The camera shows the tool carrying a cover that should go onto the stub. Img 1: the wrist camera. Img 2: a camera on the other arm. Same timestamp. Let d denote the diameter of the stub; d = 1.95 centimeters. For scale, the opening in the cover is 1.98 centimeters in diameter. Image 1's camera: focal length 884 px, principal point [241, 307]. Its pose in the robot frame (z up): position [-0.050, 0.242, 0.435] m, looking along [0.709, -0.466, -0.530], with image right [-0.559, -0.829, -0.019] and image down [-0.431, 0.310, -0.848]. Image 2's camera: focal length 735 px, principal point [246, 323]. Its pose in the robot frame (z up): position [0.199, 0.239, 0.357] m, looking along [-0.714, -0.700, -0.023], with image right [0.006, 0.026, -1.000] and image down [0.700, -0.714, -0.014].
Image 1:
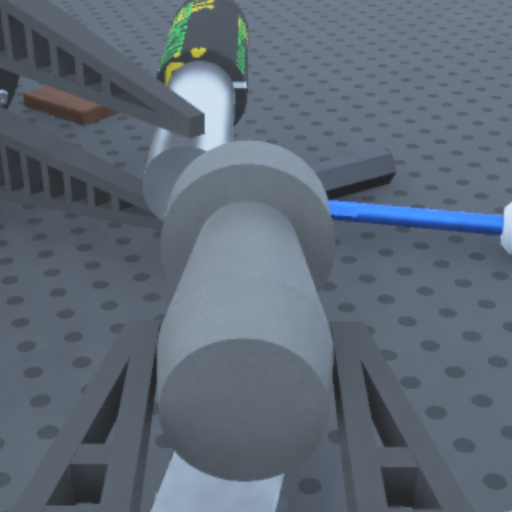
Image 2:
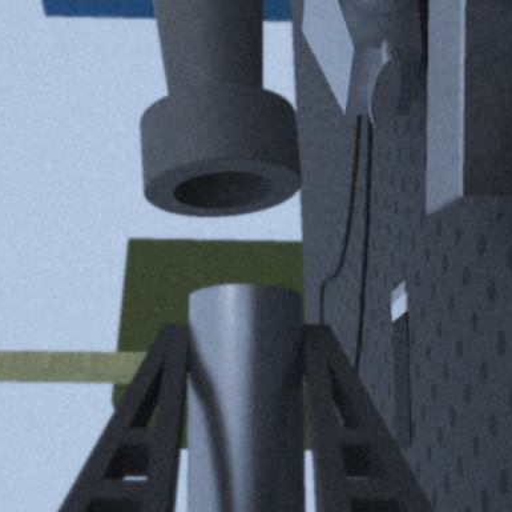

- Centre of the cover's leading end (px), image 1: [248, 219]
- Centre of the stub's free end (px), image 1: [186, 187]
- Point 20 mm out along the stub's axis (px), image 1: [180, 228]
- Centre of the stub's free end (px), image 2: [246, 297]
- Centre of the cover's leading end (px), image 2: [223, 191]
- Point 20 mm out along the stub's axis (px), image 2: [246, 187]
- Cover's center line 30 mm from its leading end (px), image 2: [212, 52]
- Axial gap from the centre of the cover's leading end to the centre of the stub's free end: 24.6 mm
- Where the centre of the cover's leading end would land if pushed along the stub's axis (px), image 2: [222, 314]
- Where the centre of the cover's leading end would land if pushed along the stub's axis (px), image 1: [248, 169]
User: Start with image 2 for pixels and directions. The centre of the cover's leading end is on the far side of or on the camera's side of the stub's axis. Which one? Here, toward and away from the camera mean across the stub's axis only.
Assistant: Far side
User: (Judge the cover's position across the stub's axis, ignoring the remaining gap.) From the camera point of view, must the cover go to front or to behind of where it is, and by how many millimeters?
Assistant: To front, 13.7 mm
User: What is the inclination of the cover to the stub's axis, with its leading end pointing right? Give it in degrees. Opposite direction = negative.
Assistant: 5
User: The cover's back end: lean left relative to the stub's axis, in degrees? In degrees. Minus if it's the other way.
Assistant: 5
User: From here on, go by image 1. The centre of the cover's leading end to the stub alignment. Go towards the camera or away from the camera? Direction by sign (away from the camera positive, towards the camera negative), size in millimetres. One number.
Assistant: 5.6
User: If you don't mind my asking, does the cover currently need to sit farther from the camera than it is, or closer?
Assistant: farther
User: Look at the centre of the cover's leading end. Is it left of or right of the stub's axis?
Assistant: Right
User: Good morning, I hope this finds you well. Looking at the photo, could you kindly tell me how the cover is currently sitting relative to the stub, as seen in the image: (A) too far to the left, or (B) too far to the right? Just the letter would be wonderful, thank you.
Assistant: B
